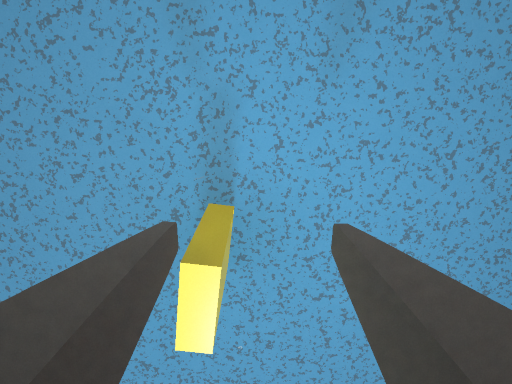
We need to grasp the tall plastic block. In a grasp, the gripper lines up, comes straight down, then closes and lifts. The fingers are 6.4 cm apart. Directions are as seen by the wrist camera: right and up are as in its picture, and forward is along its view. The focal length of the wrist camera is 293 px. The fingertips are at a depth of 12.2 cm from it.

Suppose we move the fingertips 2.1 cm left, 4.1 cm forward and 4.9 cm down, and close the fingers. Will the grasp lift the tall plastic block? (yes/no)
yes

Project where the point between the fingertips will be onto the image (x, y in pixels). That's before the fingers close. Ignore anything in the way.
(216, 312)

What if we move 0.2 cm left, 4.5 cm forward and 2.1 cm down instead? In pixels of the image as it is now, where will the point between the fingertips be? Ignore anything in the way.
(251, 261)

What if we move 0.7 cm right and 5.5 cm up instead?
(271, 102)

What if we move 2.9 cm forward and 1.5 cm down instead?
(255, 256)

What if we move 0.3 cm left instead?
(247, 236)
